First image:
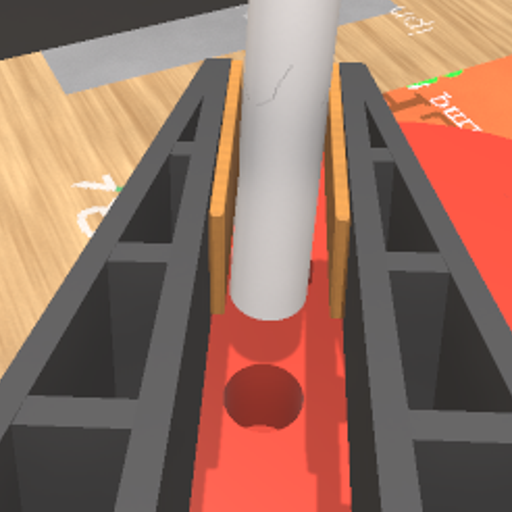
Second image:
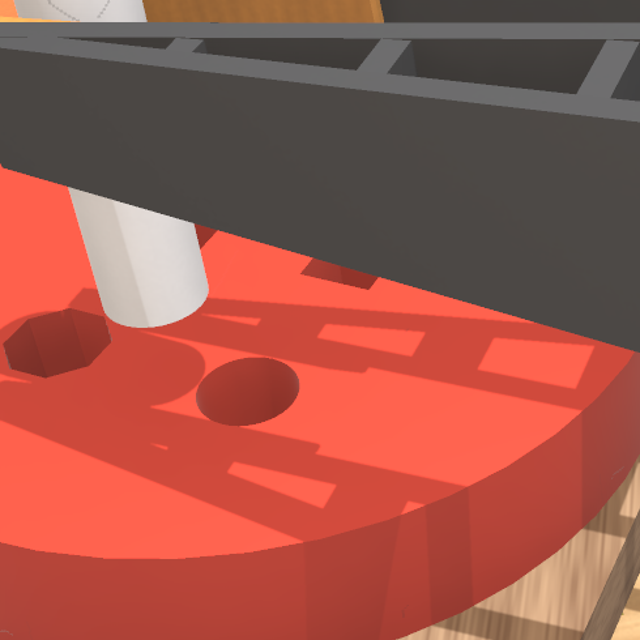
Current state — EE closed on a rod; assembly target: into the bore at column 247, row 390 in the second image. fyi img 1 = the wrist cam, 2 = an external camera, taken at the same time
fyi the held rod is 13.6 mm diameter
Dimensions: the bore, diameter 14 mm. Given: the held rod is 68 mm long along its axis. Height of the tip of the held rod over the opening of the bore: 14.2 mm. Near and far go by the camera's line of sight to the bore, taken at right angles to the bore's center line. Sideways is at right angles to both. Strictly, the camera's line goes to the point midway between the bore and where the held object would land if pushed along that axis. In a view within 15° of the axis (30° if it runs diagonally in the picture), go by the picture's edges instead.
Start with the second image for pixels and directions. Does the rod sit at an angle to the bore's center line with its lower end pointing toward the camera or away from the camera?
toward
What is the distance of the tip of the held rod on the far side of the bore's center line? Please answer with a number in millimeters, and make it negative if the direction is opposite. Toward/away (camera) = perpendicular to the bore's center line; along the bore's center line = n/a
+6.2
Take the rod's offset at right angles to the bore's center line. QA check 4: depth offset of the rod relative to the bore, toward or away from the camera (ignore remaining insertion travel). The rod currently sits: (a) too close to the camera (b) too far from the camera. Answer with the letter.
b
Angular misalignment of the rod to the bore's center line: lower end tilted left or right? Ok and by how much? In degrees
0°
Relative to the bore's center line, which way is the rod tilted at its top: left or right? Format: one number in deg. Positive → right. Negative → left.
0
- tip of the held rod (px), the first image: (268, 291)
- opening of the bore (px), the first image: (263, 397)
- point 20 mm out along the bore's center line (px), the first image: (267, 315)
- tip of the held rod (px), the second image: (156, 296)
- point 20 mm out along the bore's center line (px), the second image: (223, 275)
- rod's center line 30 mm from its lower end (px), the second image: (103, 93)
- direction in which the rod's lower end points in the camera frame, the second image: [0.01, 0.78, 0.63]
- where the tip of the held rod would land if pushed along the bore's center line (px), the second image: (176, 376)
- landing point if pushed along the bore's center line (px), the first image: (265, 346)
